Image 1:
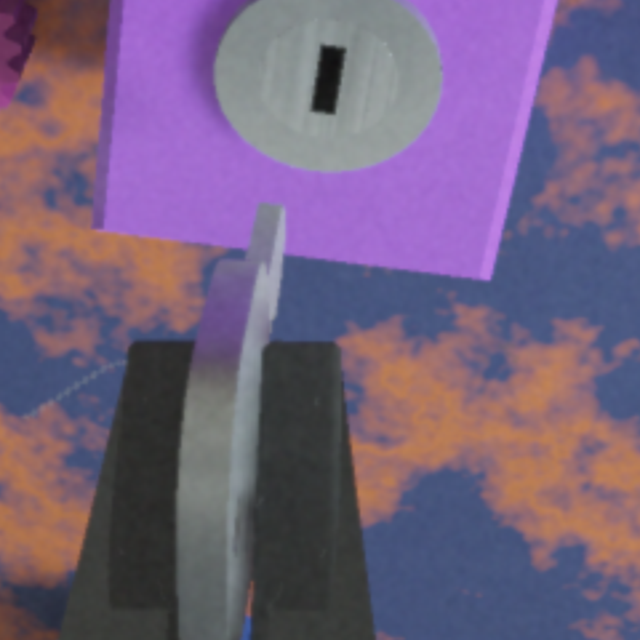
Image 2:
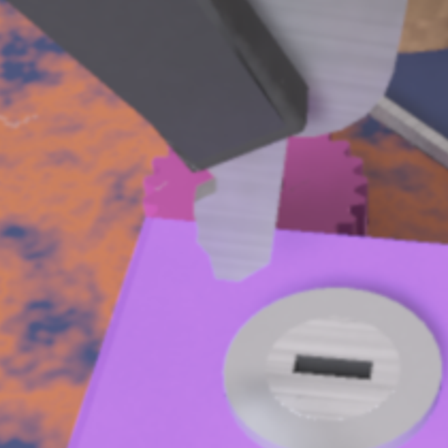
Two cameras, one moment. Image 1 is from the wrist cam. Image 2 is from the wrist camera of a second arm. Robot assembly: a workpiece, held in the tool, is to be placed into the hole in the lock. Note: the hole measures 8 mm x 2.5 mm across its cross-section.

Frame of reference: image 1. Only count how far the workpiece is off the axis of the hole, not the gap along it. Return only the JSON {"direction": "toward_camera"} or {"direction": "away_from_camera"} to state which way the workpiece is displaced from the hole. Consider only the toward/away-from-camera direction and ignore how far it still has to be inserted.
{"direction": "away_from_camera"}

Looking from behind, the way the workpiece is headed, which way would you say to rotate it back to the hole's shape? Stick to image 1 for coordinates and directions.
Clockwise.

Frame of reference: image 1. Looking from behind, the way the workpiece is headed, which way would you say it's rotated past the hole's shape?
Counterclockwise.

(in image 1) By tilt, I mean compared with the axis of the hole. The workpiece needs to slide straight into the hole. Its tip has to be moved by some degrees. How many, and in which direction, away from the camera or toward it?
9.8 degrees, toward the camera.

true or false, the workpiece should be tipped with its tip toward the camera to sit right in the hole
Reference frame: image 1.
true

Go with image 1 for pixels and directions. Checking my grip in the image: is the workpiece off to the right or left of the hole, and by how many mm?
Left, 4.0 mm

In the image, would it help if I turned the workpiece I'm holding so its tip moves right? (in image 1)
No

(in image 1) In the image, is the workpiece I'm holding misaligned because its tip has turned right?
Yes
